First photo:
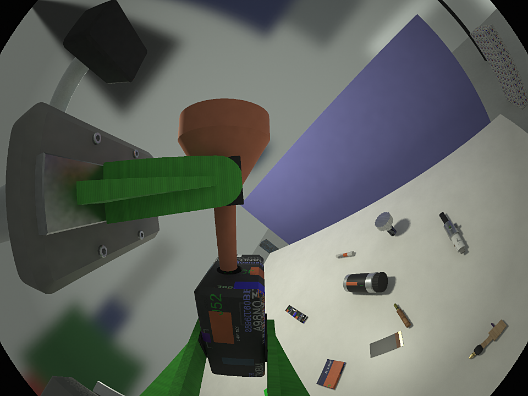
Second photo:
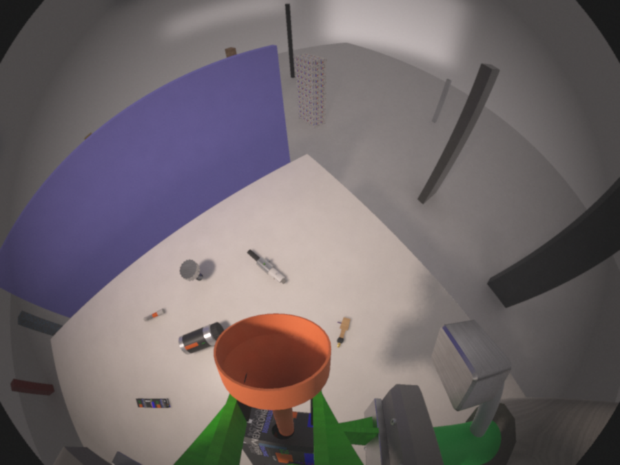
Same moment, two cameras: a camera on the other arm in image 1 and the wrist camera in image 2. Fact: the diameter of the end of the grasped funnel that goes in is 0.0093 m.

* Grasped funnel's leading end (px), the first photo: (228,267)
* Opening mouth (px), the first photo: (229,269)
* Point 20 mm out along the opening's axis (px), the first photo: (227,225)
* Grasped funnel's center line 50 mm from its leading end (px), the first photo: (223,149)
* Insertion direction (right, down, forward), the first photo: [0.00, 1.00, 0.02]
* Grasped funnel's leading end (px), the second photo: (286,429)
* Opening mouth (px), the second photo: (282,430)
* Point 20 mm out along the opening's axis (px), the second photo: (278,411)
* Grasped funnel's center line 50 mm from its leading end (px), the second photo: (275,371)
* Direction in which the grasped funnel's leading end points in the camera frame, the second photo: [0.01, 0.98, 0.22]
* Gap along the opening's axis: 1.5 mm
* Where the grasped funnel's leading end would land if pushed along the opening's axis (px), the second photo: (286,431)
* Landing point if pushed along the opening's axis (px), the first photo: (228,271)

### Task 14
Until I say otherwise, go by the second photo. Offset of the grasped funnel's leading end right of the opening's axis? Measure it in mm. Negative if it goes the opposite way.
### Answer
1.8

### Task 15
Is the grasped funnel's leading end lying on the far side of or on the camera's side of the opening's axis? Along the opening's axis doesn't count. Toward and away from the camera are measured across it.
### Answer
Camera's side

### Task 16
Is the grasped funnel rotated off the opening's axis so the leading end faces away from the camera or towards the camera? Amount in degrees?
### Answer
Away, 1°

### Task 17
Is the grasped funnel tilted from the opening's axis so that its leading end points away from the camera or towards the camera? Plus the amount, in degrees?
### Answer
Away, 1°

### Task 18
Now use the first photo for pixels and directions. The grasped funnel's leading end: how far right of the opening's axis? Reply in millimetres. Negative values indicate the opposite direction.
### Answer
-0.4

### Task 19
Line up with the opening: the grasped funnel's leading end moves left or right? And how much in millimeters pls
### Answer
Right, 0.4 mm
